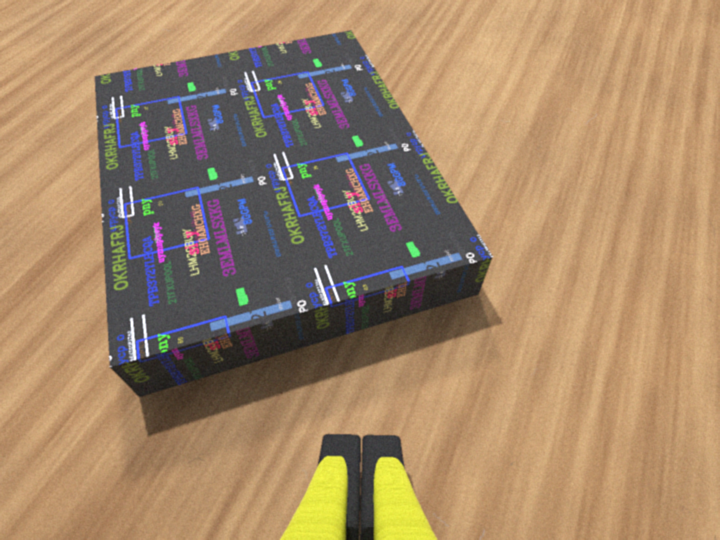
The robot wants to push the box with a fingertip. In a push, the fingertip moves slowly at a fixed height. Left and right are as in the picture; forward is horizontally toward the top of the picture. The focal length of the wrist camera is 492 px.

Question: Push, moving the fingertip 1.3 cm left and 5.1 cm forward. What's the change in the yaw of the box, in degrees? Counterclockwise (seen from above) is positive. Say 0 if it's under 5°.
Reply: 0

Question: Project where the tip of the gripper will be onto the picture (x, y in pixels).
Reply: (319, 287)

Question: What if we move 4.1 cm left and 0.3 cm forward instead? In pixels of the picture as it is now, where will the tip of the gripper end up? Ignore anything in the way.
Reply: (199, 446)
